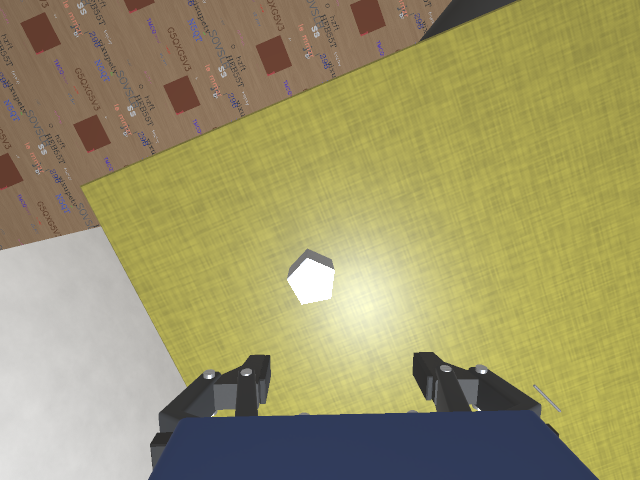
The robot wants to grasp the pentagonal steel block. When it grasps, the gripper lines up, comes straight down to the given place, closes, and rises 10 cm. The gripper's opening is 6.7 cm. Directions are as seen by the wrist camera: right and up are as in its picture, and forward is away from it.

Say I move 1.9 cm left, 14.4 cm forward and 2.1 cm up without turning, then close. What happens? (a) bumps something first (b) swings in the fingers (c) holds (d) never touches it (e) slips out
d

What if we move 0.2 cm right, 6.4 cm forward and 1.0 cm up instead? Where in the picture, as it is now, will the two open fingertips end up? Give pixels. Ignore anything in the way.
(288, 315) and (390, 313)

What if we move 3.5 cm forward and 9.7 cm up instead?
(279, 173) and (396, 173)
